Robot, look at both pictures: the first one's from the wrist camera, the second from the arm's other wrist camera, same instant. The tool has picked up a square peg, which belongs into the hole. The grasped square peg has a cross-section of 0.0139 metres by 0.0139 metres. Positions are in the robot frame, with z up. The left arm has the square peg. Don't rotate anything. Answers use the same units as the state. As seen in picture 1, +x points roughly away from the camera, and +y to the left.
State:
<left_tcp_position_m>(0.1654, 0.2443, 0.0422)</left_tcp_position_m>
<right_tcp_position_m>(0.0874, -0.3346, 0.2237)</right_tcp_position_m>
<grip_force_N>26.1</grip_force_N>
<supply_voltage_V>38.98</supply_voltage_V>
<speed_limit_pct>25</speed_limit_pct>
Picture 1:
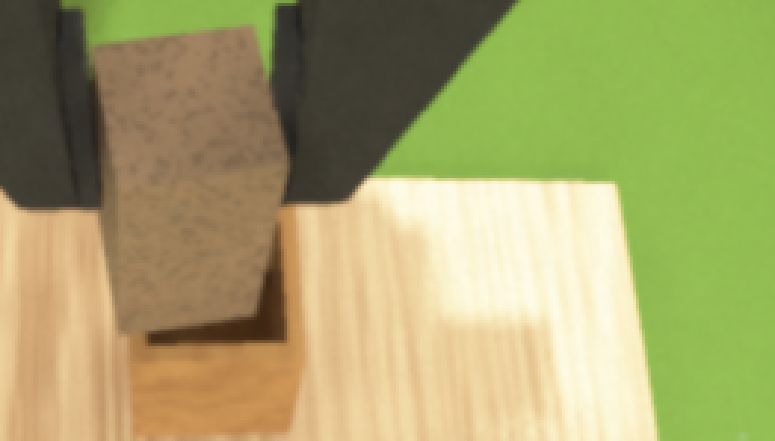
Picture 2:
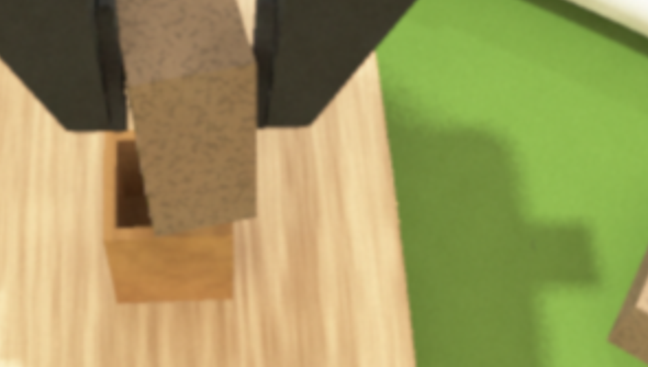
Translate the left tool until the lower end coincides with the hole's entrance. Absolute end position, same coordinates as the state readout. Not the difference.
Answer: (0.1644, 0.2401, 0.0410)
